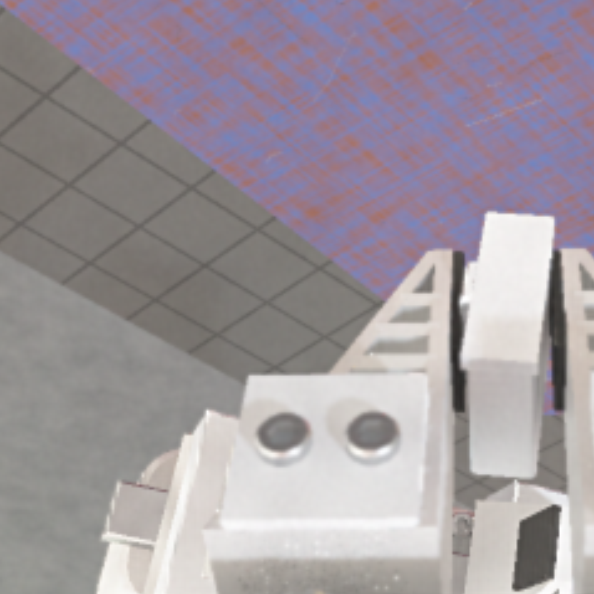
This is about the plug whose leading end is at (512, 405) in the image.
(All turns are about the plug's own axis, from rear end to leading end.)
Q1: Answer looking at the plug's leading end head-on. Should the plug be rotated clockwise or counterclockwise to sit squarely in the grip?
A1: clockwise
